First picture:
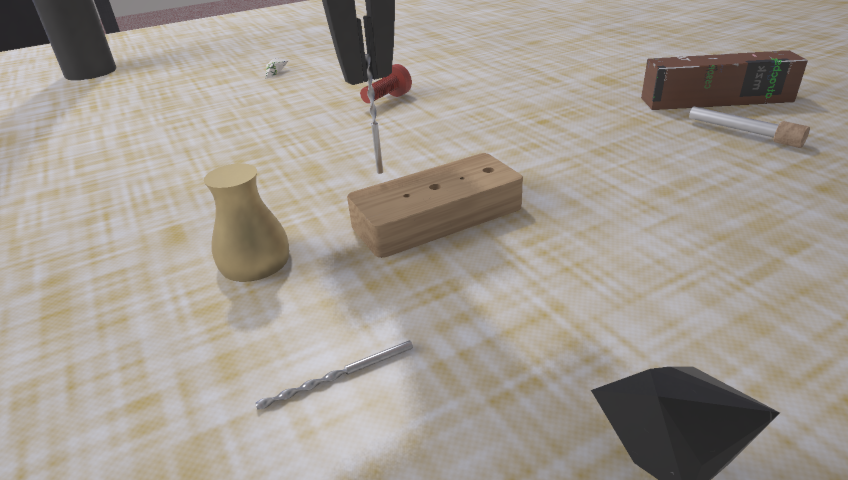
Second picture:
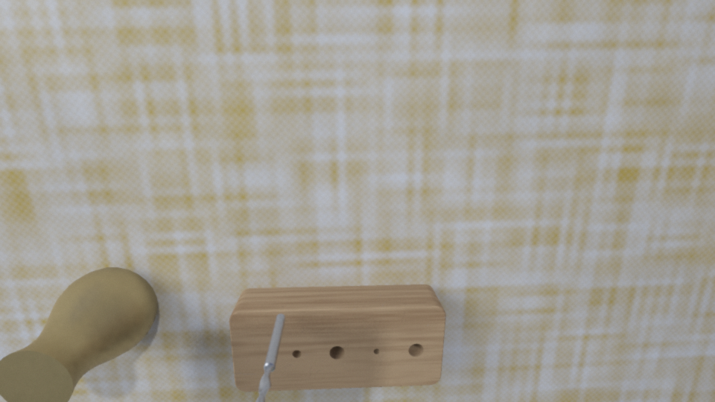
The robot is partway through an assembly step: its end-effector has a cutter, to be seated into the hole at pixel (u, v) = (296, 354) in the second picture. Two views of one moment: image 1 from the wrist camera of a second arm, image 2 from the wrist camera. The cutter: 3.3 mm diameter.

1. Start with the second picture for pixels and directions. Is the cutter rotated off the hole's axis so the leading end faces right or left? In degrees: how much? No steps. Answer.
0°
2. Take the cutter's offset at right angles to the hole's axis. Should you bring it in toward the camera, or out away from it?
Out away from it
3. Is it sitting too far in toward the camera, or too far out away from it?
Too far in toward the camera
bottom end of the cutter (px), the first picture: [380, 172]
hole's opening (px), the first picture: [406, 195]
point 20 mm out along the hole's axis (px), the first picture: [403, 157]
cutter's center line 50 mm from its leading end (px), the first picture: [368, 71]
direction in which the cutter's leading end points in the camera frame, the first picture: [0.06, 0.83, 0.56]
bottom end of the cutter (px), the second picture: [281, 317]
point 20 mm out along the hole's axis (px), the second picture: [291, 394]
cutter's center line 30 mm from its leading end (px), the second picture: [266, 379]
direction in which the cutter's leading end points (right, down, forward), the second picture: [-0.05, -0.26, 0.96]
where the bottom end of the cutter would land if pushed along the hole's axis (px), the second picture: [282, 309]
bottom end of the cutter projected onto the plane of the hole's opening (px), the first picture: [381, 182]
